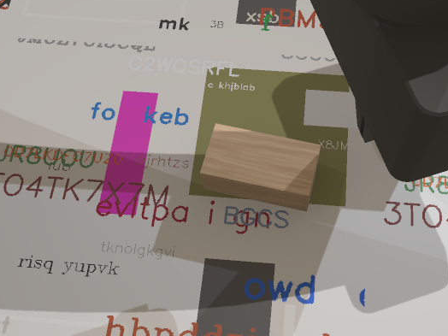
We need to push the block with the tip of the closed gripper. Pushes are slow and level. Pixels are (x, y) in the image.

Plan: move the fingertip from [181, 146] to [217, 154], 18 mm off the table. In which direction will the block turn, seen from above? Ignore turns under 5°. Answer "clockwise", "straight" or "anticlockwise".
straight

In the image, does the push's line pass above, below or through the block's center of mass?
Through it

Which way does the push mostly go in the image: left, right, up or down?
right
